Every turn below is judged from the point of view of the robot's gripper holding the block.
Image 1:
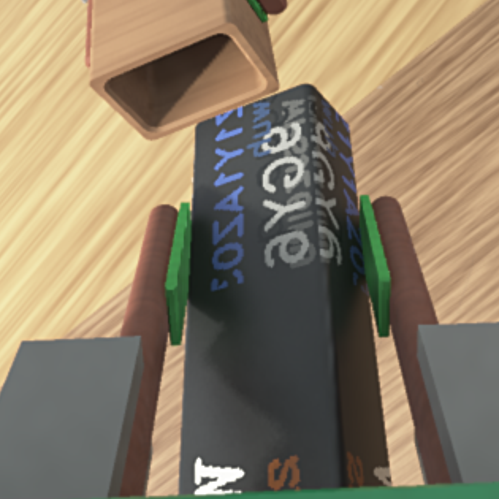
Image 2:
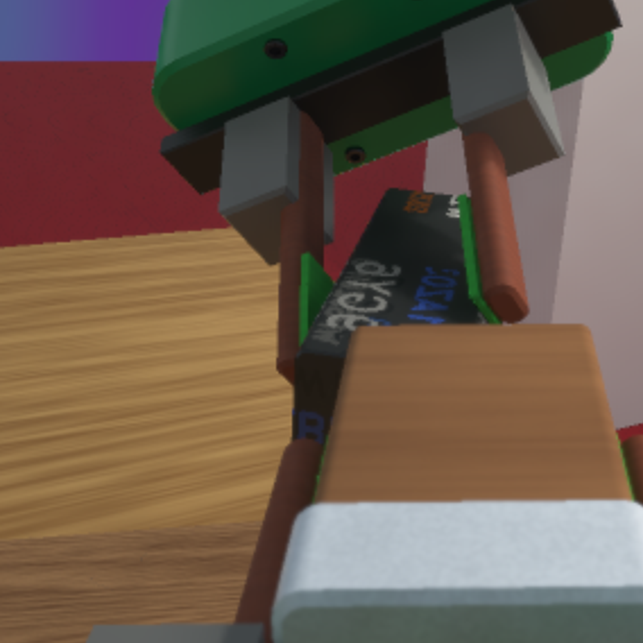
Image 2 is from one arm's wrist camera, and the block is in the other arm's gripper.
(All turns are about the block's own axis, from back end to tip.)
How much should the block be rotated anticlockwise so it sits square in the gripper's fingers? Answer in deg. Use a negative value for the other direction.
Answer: -29
